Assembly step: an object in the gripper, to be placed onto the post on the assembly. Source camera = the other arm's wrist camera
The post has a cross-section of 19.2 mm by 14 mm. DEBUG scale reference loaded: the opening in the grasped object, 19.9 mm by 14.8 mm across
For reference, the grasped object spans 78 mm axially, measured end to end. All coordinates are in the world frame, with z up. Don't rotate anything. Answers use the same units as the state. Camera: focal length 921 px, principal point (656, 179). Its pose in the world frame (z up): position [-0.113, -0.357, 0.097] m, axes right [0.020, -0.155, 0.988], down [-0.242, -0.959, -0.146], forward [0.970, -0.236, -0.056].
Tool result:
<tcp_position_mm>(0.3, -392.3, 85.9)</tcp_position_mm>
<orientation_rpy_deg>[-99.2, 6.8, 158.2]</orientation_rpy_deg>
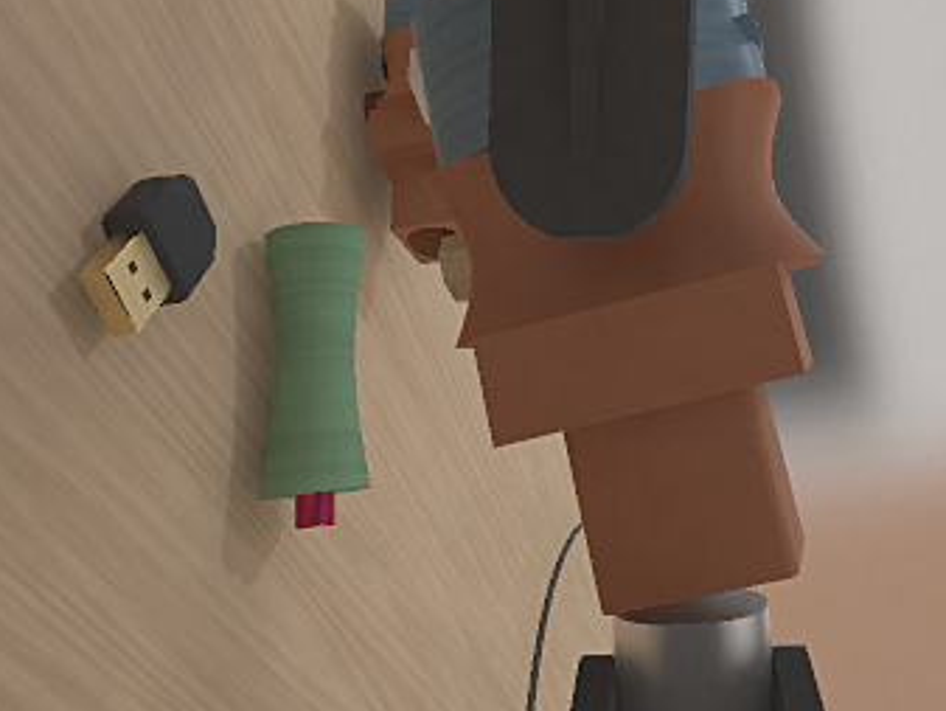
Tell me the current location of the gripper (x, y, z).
(0.3, -392.3, 85.9)
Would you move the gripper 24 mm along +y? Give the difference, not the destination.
(0.0, 24.0, 0.0)
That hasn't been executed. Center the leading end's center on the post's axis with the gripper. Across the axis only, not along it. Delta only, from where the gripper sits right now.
(-0.1, 0.3, -2.6)
